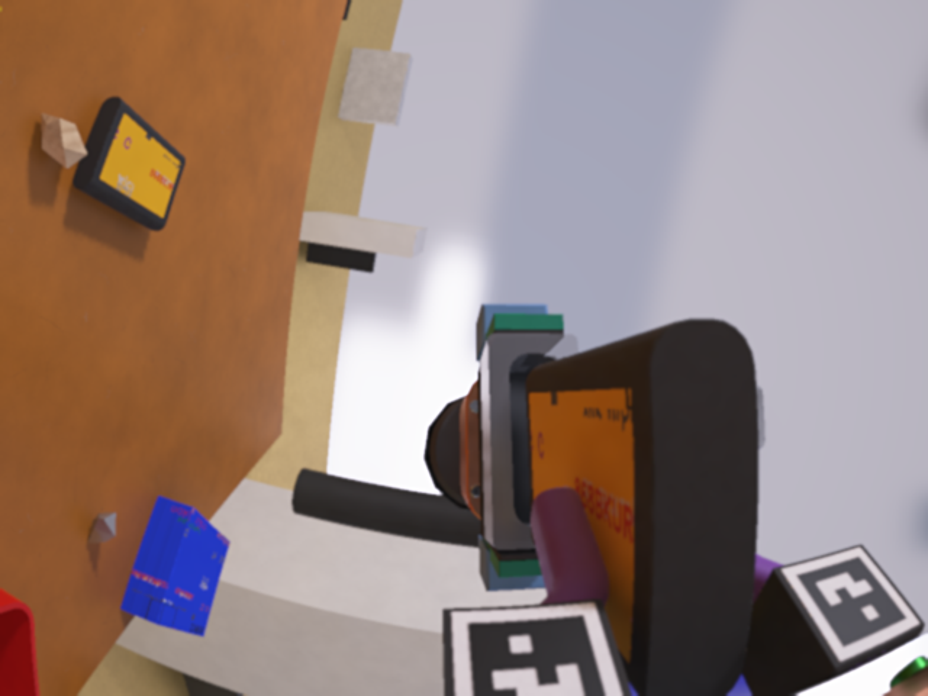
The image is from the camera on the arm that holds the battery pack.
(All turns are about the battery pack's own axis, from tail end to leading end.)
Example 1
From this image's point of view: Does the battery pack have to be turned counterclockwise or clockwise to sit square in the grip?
Clockwise
